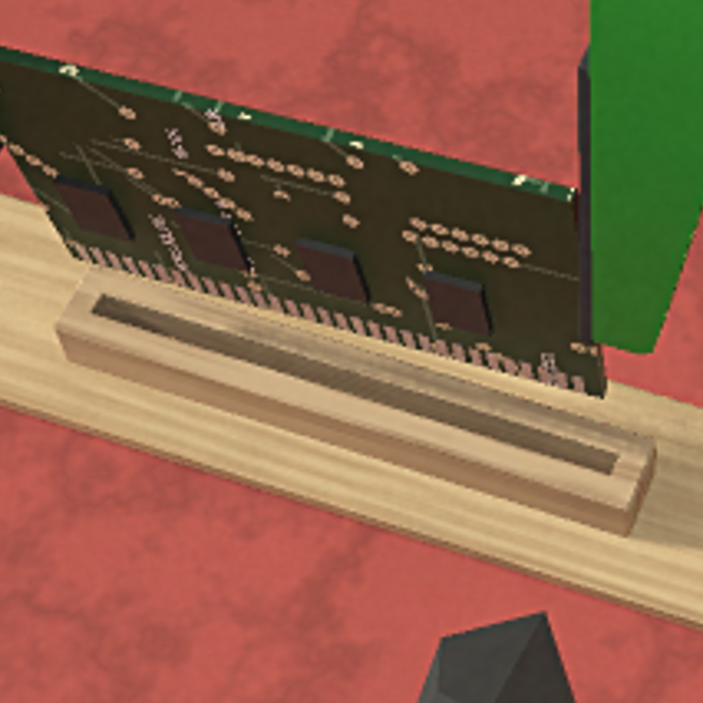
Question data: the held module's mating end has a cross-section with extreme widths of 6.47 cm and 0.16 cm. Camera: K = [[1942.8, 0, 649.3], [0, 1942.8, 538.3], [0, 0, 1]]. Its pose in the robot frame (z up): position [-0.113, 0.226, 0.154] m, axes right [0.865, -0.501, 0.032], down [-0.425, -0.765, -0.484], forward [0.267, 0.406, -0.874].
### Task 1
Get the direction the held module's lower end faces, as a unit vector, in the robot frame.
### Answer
[0.12, 0.04, -0.99]
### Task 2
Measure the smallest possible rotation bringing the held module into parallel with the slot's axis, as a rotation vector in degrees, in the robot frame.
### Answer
[-2, 7, 0]
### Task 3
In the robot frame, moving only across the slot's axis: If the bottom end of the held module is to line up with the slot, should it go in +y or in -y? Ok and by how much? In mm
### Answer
-y, 0.6 mm
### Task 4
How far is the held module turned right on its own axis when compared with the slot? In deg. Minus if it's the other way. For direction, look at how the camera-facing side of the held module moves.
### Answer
1
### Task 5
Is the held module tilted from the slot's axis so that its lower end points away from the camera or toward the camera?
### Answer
away
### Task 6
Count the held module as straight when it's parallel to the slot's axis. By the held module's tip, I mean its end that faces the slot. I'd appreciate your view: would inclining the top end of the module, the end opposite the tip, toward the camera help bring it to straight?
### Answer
No
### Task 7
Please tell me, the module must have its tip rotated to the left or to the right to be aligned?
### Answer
To the left.
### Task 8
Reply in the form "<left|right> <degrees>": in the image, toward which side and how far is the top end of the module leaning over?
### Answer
left 6
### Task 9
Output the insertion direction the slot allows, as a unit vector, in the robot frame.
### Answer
[0.00, 0.00, -1.00]
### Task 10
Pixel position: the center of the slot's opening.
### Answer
x=351, y=382
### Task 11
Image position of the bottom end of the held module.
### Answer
x=334, y=321
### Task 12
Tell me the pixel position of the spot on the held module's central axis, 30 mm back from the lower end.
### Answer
x=273, y=169
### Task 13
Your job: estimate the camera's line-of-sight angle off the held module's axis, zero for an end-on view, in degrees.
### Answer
32°
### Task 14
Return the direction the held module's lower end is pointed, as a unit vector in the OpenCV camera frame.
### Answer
[0.05, 0.40, 0.92]
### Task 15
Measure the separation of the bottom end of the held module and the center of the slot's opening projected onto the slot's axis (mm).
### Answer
11.8 mm
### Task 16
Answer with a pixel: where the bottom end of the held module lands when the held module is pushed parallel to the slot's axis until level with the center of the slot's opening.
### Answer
x=345, y=380
